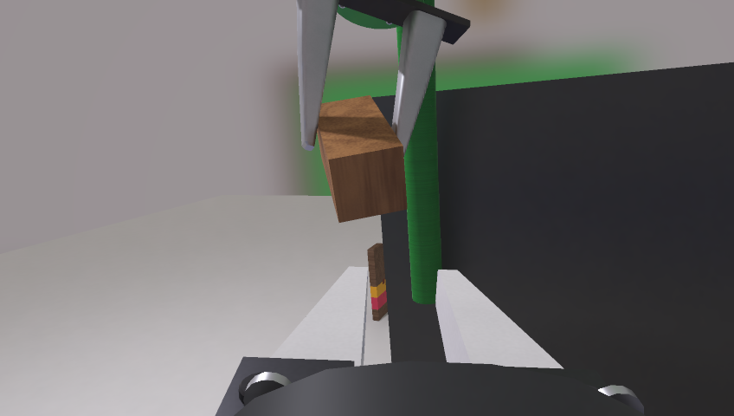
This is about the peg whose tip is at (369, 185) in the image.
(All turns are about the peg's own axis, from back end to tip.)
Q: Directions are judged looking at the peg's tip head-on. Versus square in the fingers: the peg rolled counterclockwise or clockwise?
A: Counterclockwise
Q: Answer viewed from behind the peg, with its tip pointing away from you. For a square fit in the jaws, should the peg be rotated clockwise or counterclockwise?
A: Counterclockwise
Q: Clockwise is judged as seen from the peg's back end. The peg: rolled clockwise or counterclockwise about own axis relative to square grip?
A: Clockwise
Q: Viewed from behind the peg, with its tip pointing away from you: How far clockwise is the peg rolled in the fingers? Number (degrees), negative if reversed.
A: 25.3
